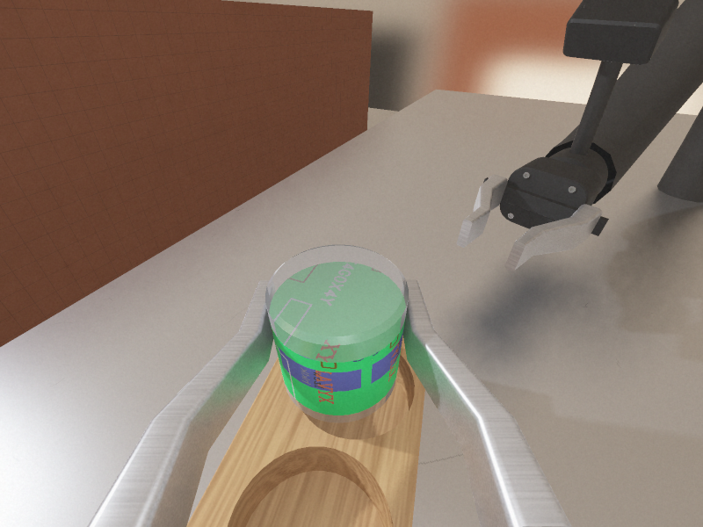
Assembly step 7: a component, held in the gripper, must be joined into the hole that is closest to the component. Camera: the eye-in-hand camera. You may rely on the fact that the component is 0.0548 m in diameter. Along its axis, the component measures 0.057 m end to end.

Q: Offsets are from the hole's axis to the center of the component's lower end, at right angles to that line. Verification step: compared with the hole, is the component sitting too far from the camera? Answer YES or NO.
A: NO
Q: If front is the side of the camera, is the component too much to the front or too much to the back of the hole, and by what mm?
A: Too much to the front, 2.0 mm.
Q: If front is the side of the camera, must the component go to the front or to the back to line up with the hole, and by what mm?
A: To the back, 2.0 mm.
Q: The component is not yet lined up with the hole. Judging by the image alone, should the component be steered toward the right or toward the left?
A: Toward the right
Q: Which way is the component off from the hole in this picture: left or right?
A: left
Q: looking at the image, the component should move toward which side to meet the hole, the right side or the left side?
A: the right side
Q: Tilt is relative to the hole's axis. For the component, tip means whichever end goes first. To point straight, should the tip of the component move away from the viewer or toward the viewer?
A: toward
